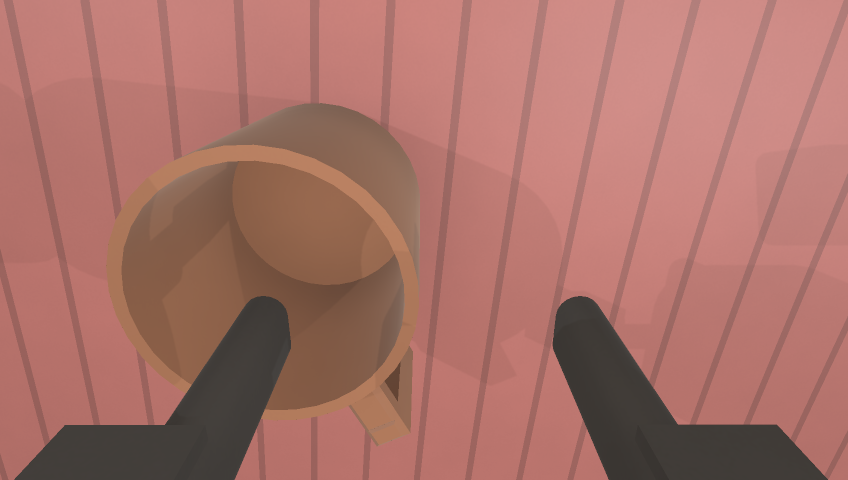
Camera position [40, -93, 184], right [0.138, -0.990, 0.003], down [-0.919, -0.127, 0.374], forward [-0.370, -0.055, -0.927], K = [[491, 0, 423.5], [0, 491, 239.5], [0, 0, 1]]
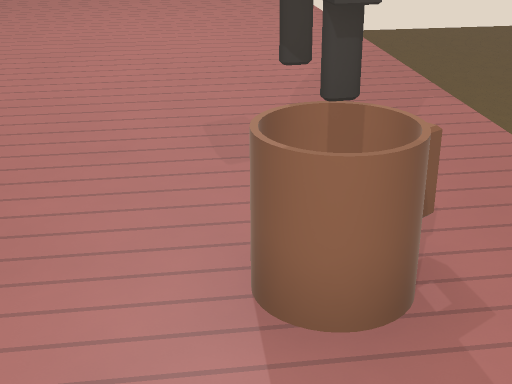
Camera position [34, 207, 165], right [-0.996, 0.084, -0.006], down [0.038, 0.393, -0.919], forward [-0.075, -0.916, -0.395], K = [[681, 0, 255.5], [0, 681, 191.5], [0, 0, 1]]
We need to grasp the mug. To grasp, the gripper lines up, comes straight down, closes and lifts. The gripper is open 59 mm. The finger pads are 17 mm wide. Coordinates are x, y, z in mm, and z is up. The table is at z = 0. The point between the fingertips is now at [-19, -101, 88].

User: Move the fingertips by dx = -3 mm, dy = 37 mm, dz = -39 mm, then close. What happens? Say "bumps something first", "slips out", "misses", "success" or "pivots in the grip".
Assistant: bumps something first

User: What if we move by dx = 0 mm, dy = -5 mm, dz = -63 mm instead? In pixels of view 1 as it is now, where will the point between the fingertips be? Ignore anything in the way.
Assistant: [436, 229]

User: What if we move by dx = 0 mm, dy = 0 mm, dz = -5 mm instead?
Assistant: [421, 314]

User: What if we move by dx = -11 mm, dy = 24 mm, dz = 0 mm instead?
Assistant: [313, 352]
